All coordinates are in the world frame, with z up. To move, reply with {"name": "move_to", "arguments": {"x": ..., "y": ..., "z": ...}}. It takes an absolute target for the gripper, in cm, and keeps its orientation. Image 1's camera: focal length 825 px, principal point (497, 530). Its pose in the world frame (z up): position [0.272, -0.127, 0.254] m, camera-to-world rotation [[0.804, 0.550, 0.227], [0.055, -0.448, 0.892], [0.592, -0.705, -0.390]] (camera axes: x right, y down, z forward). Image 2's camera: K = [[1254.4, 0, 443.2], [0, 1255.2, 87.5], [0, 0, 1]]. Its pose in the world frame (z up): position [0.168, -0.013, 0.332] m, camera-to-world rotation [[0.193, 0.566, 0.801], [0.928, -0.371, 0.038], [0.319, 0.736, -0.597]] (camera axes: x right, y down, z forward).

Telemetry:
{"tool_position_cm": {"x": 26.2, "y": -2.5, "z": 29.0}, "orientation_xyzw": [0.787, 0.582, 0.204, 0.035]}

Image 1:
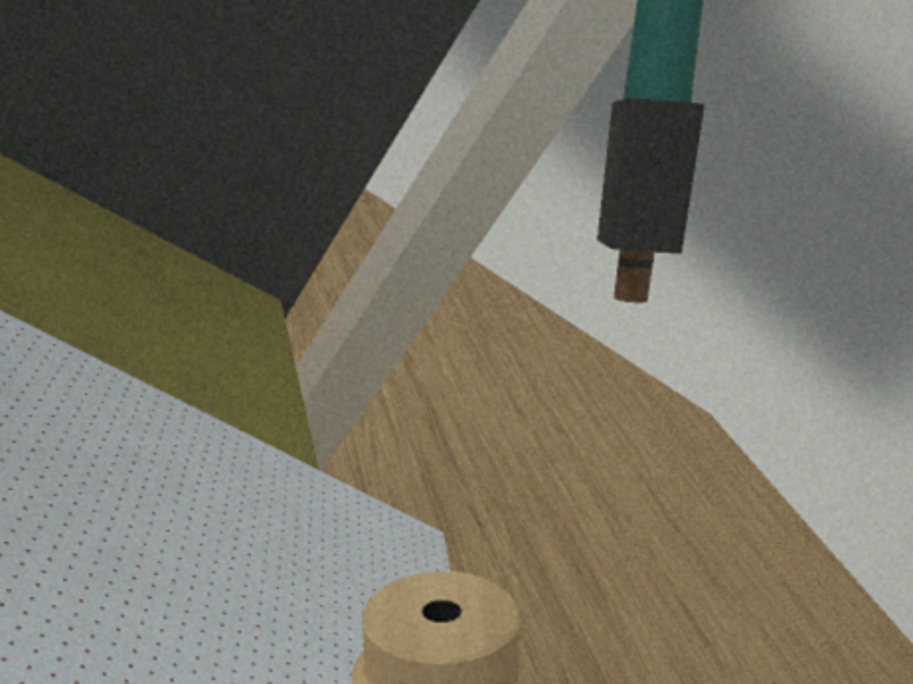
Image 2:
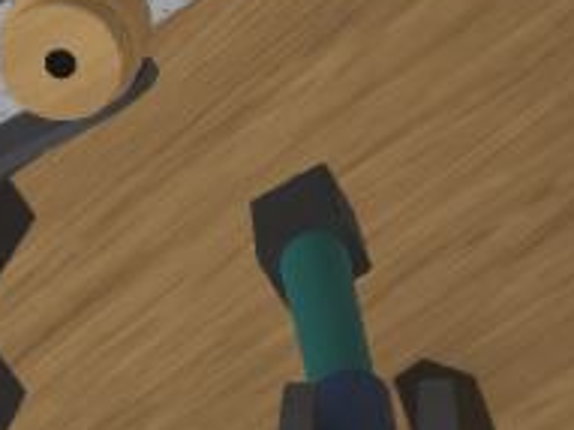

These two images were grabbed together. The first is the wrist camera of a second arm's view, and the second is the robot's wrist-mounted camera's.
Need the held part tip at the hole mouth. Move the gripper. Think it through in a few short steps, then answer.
Now at {"x": 26.2, "y": -2.5, "z": 29.0}
Move by {"x": 0.0, "y": -2.6, "z": -3.4}
x: 26.2 + 0.0 = 26.2
y: -2.5 - 2.6 = -5.1
z: 29.0 - 3.4 = 25.6
Answer: {"name": "move_to", "arguments": {"x": 26.2, "y": -5.1, "z": 25.6}}
